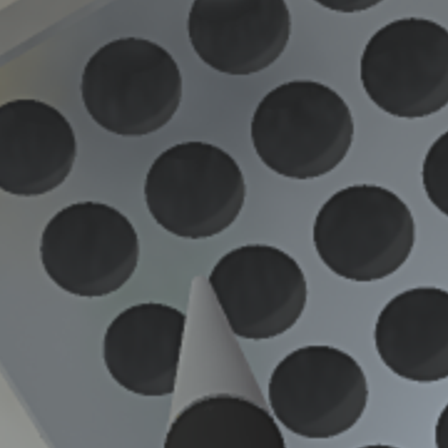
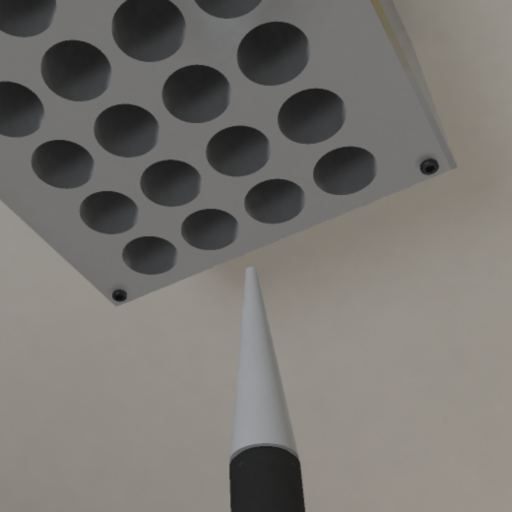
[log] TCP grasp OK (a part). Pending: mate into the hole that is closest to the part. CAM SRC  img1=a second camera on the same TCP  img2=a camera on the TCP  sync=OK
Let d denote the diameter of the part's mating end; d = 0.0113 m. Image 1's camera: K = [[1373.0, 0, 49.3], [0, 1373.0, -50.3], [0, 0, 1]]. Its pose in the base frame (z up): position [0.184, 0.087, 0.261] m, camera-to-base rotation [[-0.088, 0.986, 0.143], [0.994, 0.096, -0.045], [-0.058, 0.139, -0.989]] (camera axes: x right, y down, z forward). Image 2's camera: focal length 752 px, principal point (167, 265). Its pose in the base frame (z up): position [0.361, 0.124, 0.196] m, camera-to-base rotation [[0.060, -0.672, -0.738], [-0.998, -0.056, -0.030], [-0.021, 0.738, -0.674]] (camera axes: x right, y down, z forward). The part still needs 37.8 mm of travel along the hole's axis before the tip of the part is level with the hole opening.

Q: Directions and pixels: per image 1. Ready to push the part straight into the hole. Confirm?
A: Yes. It's lined up and straight, so slide it straight in.
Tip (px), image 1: (200, 284)
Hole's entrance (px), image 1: (194, 190)
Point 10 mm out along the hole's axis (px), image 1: (197, 211)
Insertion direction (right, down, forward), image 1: [0.06, -0.14, 0.99]
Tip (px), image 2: (251, 270)
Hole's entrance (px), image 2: (238, 151)
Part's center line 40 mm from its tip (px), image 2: (263, 449)
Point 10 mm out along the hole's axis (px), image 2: (240, 179)
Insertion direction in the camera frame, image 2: [0.02, -0.74, 0.67]
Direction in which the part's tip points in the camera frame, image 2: [0.02, -0.74, 0.67]
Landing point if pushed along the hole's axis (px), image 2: (242, 151)
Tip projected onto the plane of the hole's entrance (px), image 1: (188, 190)

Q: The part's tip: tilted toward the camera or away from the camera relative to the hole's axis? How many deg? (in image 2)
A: 0 degrees
